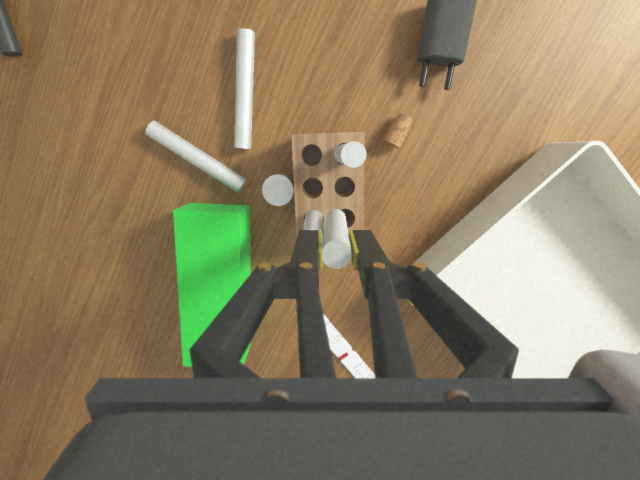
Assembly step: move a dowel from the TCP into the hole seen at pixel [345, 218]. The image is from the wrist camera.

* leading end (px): (335, 218)
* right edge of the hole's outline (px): (355, 218)
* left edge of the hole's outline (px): (335, 218)
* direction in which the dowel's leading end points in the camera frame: [0.05, -0.26, 0.97]
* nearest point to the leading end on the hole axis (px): (347, 223)
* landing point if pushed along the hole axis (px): (334, 214)
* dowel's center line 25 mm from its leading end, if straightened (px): (338, 226)
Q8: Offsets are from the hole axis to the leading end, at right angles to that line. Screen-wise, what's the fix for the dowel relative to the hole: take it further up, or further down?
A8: Take it further down on the screen.
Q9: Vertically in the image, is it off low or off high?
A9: High
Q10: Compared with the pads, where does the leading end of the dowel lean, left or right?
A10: right
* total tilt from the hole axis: 3°
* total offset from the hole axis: 8.5 mm
